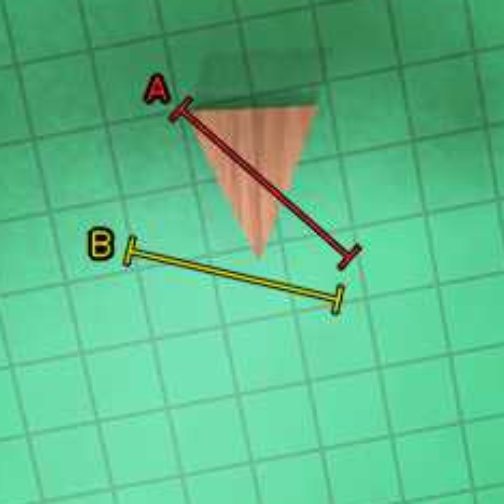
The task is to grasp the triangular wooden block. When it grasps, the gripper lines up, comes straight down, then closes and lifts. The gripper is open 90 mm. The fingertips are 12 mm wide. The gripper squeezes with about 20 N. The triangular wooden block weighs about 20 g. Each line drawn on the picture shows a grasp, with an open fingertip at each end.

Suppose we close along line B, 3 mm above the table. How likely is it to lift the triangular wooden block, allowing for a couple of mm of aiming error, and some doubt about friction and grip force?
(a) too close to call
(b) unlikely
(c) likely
b
